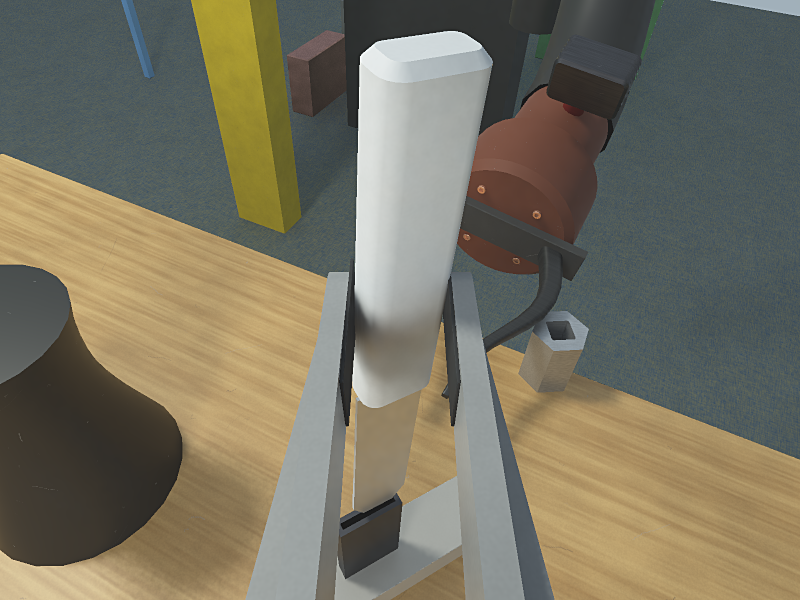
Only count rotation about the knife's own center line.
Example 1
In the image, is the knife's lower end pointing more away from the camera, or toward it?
away

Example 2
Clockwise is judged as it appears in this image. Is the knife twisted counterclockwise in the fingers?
yes
